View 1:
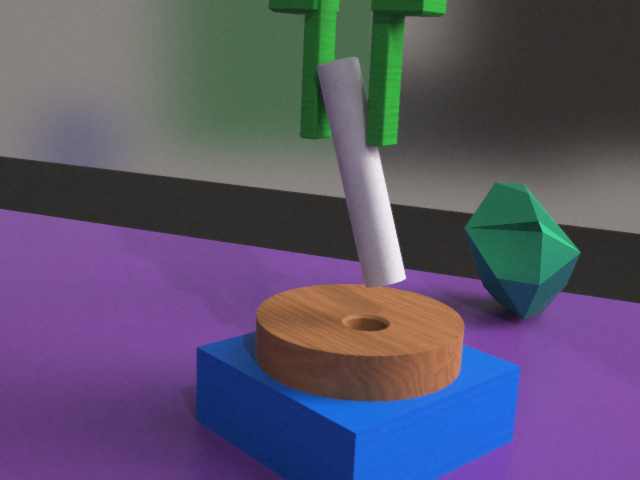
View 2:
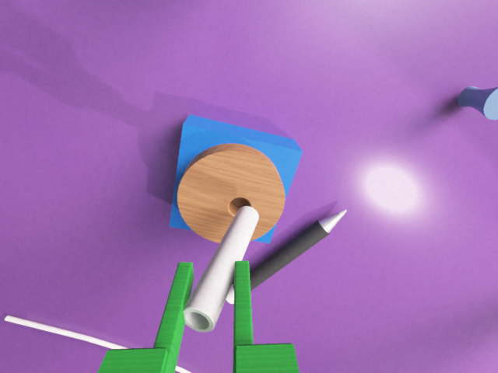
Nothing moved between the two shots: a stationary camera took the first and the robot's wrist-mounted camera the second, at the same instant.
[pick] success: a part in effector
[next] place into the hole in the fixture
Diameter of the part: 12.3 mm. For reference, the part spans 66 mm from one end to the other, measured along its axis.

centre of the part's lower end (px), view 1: x=385, y=282
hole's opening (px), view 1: x=365, y=322
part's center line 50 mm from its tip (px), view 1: x=349, y=116
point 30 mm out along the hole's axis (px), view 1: x=371, y=225
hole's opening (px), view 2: x=239, y=207
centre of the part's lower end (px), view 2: x=247, y=215
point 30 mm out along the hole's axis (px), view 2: x=240, y=239
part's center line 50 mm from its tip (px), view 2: x=214, y=284
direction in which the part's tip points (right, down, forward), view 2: [0.26, -0.46, 0.85]
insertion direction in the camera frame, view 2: [-0.05, -0.47, 0.88]
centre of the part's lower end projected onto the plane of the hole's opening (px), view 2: x=246, y=203
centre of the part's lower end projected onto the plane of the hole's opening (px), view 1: x=382, y=323
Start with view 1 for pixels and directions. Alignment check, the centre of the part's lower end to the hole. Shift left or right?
left
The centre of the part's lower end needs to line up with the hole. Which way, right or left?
left
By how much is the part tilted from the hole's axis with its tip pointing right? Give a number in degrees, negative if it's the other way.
15.9
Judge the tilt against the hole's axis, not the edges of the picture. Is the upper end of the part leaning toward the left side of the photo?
Yes
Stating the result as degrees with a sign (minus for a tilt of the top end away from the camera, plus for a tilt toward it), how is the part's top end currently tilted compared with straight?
-8.5°
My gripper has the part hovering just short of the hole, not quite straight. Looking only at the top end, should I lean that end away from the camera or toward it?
Toward the camera.
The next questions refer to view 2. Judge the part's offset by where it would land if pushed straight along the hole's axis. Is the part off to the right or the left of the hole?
It's off to the right.
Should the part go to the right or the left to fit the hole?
It should go to the left.
